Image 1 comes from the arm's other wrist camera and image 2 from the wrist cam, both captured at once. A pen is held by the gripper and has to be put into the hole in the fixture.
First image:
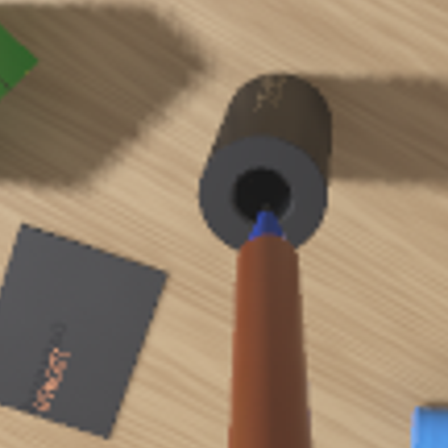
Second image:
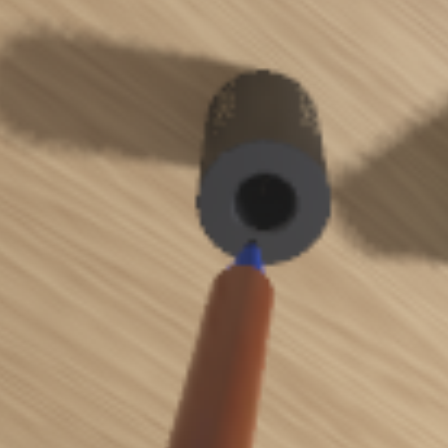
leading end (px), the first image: (267, 205)
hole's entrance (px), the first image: (262, 197)
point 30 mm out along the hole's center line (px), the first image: (248, 262)
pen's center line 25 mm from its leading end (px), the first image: (267, 267)
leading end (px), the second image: (253, 241)
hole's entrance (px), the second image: (263, 204)
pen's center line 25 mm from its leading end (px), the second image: (240, 299)
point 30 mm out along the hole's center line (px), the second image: (265, 275)
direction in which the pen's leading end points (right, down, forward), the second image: [0.07, -0.28, 0.96]
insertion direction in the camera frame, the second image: [0.00, -0.33, 0.95]
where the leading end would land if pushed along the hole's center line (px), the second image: (253, 216)
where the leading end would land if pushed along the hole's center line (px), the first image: (271, 184)
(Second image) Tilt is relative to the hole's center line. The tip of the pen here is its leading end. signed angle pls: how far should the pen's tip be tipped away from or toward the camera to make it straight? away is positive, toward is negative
-3°
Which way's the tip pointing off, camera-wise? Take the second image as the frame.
Away from the camera.
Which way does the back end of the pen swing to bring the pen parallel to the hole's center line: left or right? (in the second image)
right
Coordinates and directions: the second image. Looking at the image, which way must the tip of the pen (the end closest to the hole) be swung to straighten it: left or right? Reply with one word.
left
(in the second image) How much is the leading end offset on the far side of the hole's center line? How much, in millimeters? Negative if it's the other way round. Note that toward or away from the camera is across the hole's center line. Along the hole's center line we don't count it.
2
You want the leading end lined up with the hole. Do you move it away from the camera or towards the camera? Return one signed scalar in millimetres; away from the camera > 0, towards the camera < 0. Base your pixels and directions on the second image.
-2
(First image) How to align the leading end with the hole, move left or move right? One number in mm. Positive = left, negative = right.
1
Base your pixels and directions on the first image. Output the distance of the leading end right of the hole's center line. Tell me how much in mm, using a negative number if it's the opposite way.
1
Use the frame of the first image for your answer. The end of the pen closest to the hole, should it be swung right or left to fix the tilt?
It should be swung right.
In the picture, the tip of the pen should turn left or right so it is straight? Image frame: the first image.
right
